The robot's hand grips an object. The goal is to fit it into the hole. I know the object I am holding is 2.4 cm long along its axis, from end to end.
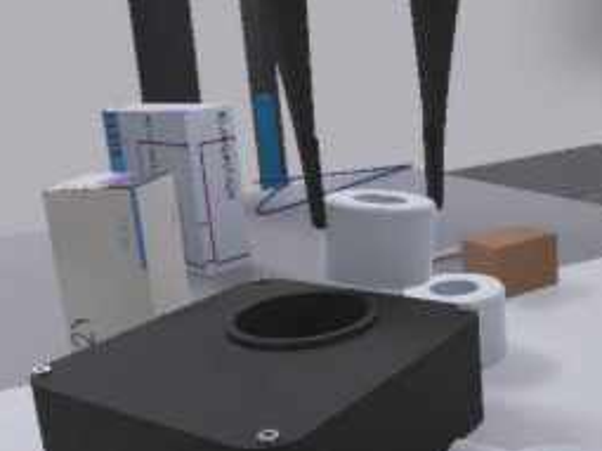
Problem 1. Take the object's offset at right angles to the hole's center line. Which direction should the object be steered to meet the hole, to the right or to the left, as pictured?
It should be steered to the left.

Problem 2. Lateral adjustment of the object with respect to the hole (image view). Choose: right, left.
Left

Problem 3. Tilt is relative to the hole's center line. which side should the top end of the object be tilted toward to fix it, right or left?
left

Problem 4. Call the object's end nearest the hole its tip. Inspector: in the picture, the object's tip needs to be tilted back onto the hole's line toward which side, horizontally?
Right

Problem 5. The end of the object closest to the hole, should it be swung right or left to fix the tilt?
It should be swung right.

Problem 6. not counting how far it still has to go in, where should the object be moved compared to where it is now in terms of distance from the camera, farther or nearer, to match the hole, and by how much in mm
nearer, 20.9 mm

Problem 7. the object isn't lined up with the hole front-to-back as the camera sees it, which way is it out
back, away from the camera

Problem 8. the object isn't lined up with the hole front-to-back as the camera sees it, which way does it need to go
forward, toward the camera
